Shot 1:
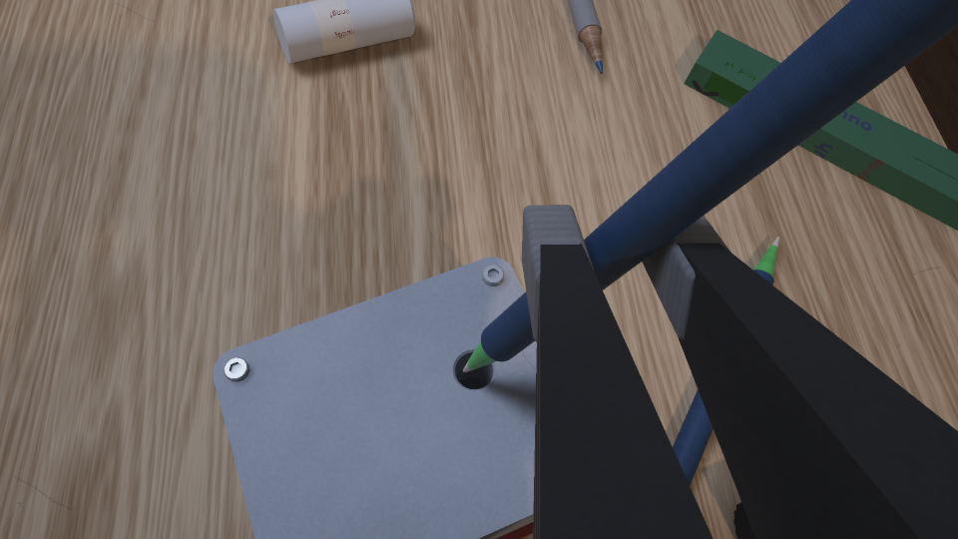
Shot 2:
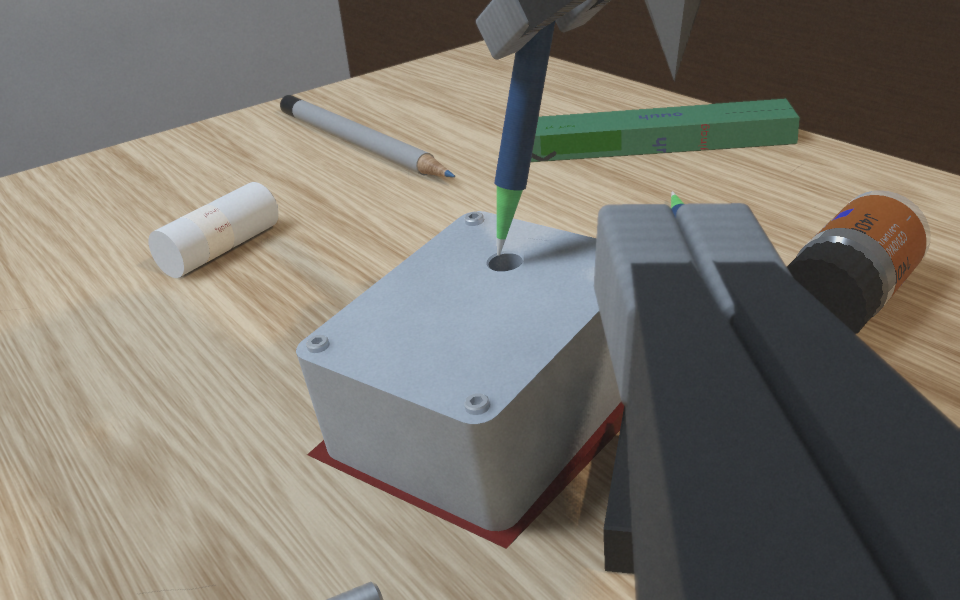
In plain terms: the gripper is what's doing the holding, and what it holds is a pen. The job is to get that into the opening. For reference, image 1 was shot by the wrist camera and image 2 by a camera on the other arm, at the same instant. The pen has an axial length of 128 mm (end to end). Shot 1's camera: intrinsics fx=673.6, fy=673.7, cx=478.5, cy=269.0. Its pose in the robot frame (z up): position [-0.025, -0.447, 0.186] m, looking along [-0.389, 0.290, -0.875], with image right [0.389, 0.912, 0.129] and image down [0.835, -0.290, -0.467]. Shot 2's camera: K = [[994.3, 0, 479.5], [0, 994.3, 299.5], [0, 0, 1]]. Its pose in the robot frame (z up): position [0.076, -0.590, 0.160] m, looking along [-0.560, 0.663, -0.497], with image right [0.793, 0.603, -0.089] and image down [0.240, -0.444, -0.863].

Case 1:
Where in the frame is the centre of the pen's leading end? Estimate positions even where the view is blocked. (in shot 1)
(464, 370)
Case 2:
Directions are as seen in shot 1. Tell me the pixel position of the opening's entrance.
(474, 370)
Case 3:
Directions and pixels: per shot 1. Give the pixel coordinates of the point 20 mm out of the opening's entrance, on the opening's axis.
(477, 340)
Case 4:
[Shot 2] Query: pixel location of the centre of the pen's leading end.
(498, 255)
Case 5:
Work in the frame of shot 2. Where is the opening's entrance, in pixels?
(505, 260)
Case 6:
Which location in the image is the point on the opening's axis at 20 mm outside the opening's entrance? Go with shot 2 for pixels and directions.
(494, 194)
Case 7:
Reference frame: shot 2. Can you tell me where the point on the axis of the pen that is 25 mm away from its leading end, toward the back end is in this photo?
(514, 161)
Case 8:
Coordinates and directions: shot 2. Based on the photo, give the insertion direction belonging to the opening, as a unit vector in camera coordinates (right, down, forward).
[0.15, 0.82, 0.56]
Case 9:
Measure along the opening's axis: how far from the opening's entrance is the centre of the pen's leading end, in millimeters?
3.5 mm
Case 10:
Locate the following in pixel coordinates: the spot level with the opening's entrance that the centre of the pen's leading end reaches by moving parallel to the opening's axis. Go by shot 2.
(500, 266)
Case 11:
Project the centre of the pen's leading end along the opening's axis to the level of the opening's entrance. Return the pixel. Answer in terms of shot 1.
(464, 375)
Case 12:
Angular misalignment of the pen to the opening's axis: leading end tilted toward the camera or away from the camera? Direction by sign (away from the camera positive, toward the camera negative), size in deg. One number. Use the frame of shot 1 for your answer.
-4
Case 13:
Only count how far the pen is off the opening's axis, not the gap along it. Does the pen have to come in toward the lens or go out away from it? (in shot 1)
out
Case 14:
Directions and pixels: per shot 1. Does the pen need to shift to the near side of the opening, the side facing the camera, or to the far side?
far
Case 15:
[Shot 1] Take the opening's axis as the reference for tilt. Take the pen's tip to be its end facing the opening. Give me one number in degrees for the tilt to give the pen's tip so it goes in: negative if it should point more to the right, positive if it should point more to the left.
-20°
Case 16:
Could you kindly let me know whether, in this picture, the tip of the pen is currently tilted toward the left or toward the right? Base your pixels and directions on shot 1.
The tip is tilted toward the left.
